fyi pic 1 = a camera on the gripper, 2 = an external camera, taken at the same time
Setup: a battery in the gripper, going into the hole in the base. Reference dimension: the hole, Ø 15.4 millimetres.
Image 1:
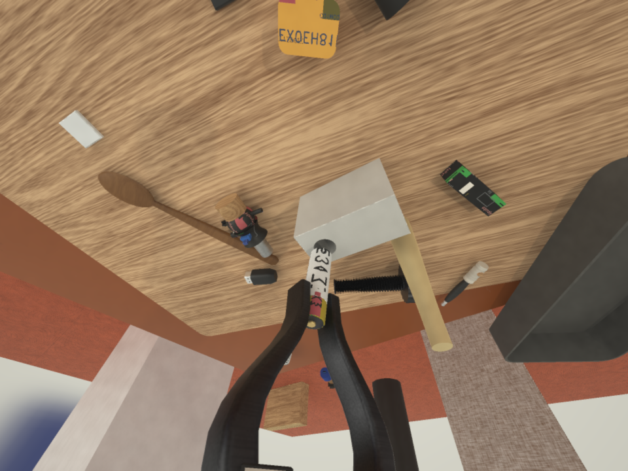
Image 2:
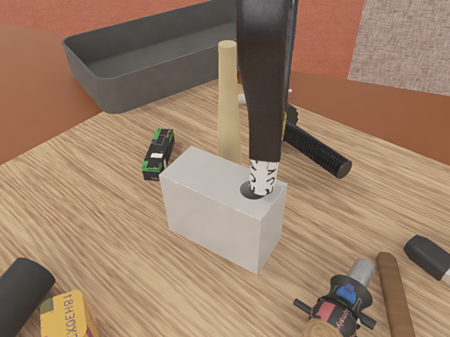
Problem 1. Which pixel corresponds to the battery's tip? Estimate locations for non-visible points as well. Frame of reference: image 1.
(321, 255)

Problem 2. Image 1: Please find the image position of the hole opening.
(325, 247)

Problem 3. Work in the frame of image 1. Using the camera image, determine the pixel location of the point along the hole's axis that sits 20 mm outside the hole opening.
(324, 270)

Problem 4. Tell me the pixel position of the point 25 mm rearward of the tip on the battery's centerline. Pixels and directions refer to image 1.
(316, 284)

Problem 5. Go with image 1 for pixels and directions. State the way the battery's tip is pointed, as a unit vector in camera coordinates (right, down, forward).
[0.13, -0.64, 0.76]

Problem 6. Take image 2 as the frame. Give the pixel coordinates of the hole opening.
(253, 189)

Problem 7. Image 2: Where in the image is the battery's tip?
(261, 185)

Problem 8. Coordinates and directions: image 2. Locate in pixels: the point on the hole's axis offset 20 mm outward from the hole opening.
(254, 162)

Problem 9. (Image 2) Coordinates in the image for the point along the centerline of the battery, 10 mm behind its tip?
(263, 173)

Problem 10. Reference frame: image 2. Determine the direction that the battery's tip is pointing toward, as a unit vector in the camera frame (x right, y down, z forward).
[-0.01, 0.69, 0.73]

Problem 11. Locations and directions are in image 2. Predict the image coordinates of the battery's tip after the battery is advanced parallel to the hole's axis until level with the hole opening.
(261, 190)

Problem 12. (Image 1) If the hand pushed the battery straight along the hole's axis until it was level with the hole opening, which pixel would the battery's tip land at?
(321, 251)

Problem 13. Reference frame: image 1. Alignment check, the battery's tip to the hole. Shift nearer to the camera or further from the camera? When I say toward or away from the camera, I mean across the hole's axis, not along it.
nearer

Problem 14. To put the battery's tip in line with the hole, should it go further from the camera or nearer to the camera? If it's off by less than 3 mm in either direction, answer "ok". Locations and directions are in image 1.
nearer
